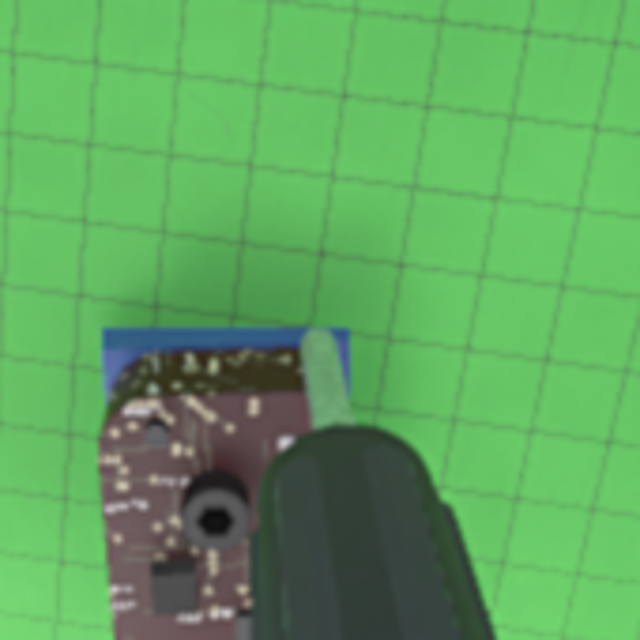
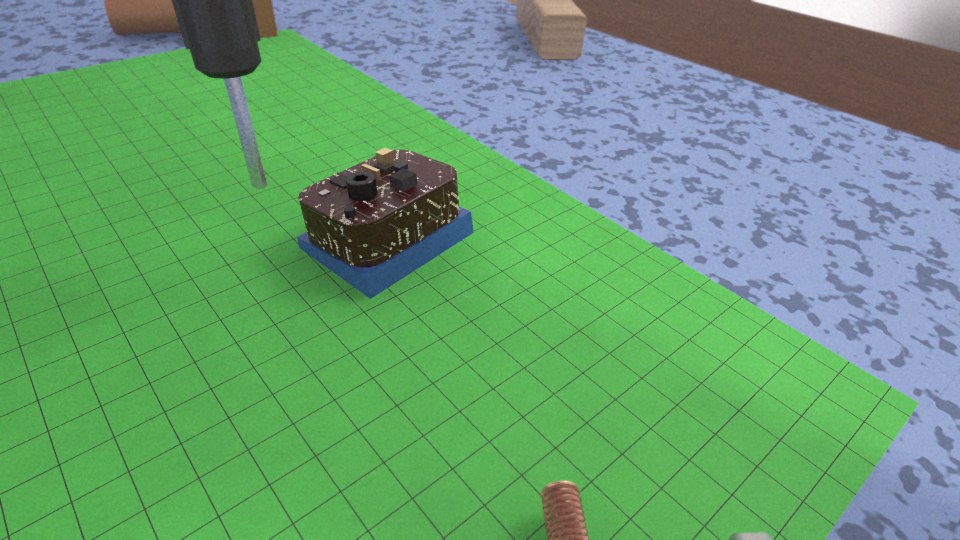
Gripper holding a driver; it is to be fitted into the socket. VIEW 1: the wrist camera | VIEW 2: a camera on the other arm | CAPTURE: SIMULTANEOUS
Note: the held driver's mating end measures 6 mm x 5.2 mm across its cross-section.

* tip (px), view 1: (317,342)
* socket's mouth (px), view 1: (215,522)
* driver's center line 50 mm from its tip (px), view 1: (346,503)
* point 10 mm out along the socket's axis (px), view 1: (214,552)
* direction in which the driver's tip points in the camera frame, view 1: [-0.02, -0.35, 0.94]
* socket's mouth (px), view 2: (360,177)
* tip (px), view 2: (260,186)
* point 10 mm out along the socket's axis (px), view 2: (356,156)
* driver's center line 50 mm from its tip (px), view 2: (228,63)
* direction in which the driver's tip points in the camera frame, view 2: [0.01, 0.83, 0.56]
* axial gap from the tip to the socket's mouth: 5.2 mm
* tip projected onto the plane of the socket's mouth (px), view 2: (263,197)
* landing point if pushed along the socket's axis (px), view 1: (315,330)
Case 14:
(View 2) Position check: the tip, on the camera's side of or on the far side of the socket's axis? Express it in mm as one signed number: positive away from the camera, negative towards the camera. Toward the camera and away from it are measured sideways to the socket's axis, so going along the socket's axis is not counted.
-1.9
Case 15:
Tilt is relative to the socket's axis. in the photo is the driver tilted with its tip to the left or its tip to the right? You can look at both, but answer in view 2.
left
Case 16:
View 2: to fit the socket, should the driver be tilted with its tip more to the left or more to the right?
right
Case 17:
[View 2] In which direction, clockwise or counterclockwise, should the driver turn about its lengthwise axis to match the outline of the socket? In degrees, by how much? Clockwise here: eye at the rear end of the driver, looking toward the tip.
Can't tell exactly from this view: probably between 14° clockwise and 14° counterclockwise. I'd look again from closer, or from another side.
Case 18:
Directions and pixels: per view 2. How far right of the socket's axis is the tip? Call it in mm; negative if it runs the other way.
-41.2
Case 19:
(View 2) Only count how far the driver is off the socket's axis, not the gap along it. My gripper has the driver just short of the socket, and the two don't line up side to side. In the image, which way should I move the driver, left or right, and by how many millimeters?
Right, 41.2 mm
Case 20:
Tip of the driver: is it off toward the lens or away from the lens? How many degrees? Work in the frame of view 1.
Toward the lens, 2°
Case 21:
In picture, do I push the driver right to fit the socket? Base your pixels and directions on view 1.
No
